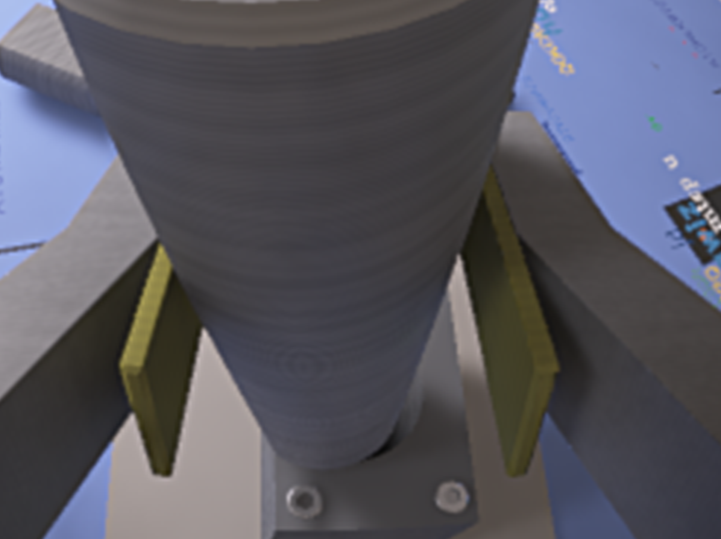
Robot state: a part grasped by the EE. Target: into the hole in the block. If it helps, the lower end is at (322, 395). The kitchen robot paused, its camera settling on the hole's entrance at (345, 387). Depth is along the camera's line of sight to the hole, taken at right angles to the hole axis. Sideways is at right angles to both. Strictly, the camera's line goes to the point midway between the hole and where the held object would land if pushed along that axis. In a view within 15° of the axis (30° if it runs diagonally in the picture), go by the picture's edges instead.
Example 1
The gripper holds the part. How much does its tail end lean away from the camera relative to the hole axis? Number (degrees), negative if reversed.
-10

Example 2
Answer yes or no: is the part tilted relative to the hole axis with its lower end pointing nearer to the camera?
no

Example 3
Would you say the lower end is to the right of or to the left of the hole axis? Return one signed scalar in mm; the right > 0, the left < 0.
-4

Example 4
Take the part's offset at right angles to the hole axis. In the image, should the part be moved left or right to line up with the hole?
Right

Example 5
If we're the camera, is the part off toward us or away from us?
toward us

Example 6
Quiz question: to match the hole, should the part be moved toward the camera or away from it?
Away from it
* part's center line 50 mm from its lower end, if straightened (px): (367, 274)
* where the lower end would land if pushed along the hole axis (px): (321, 399)
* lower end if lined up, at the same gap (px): (347, 382)
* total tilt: 11°
